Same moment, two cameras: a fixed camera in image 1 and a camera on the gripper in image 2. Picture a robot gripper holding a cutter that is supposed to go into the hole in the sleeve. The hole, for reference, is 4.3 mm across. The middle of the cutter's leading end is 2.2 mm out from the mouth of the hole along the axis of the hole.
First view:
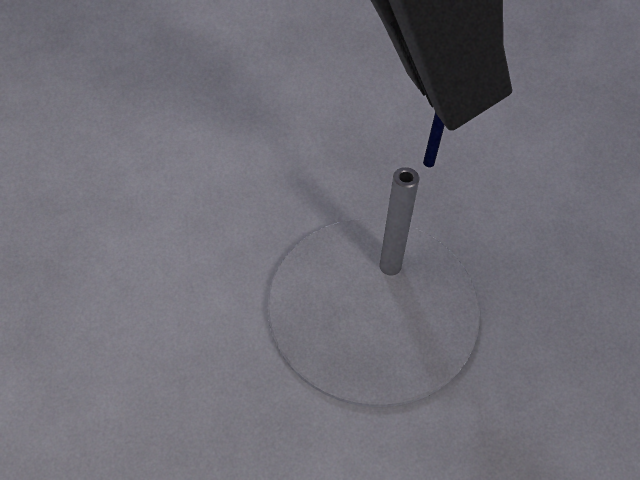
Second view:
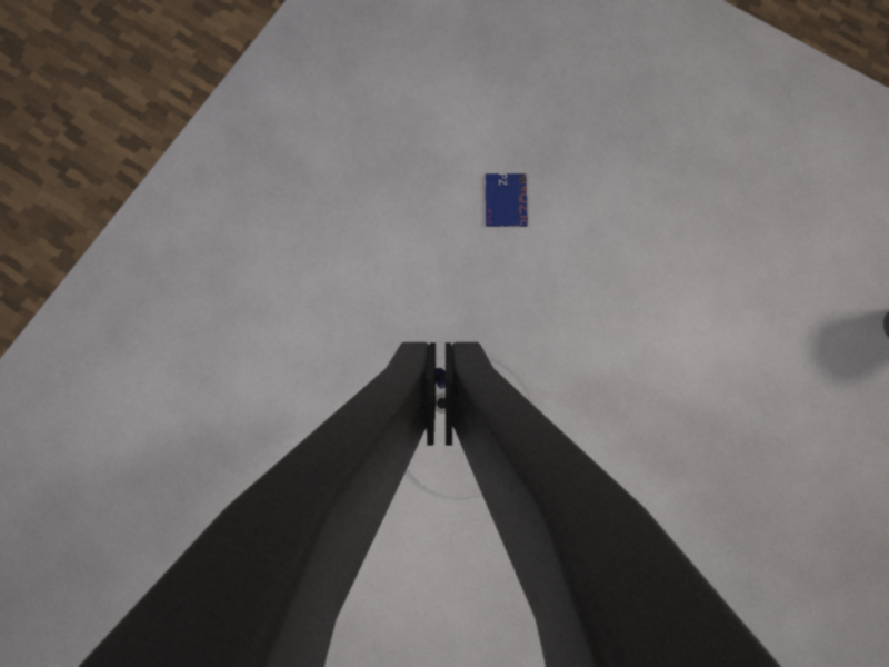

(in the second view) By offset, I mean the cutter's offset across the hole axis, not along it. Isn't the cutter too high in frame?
Yes

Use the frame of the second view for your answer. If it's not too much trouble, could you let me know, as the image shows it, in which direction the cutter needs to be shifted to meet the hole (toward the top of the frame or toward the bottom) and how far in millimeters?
Toward the bottom of the frame, 7.6 mm

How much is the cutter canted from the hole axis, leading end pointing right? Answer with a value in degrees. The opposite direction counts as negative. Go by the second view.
+0.6

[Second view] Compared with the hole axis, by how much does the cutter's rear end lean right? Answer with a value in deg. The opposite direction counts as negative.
-0.6

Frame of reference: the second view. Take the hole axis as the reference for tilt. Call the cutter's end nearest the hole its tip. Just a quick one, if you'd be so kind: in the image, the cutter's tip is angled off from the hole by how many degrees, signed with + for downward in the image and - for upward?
+2.2°

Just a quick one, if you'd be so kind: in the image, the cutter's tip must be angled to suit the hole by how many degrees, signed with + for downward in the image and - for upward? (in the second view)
-2.2°
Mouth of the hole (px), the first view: (406, 176)
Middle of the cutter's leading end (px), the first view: (428, 163)
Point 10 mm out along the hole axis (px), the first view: (410, 154)
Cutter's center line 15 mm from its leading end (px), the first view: (437, 129)
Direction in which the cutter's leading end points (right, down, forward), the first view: [-0.05, 0.59, 0.81]
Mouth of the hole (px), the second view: (442, 403)
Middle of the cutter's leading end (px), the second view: (441, 384)
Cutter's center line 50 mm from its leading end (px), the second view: (440, 374)
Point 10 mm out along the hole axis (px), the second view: (442, 403)
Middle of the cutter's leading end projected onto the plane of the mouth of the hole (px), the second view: (441, 384)
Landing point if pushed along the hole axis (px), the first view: (427, 168)

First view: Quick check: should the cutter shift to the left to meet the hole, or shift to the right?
It should shift to the left.
